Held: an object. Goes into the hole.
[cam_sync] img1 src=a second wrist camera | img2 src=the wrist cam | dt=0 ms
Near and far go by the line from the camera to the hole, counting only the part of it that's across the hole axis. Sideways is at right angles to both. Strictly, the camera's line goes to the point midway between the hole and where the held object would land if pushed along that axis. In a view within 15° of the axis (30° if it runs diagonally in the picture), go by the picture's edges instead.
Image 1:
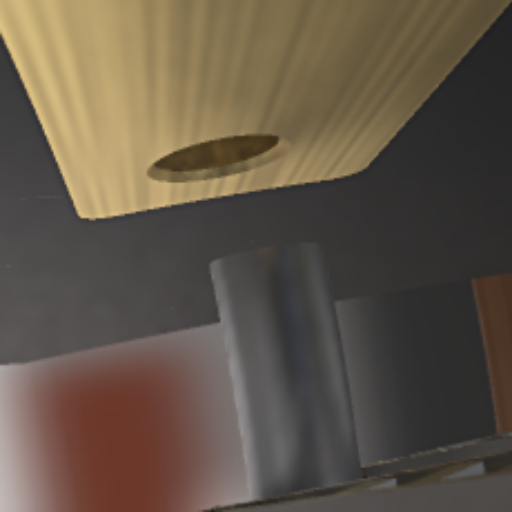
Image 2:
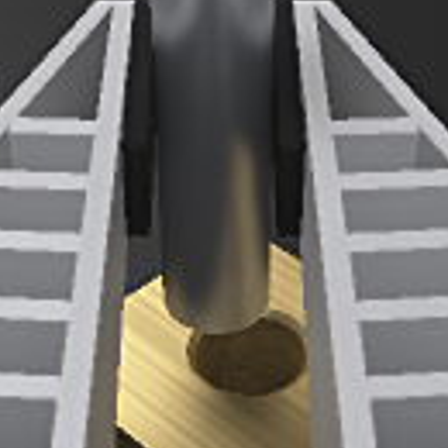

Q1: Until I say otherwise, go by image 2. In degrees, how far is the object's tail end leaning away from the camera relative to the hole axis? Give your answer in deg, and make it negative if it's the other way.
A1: 1

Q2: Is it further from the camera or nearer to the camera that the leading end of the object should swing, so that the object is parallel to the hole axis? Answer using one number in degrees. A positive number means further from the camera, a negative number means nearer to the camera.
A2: 1
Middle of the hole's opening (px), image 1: (219, 159)
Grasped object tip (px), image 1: (265, 255)
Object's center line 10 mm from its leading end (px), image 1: (288, 371)
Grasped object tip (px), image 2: (216, 296)
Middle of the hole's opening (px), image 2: (250, 350)
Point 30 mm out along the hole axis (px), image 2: (255, 130)
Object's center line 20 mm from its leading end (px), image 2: (214, 141)
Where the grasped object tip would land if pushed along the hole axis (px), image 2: (216, 350)
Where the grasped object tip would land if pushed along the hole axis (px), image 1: (242, 163)

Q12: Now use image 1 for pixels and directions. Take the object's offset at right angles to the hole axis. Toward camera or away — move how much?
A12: 2.7 mm toward the camera.

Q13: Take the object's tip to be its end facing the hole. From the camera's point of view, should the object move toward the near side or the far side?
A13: Toward the near side.
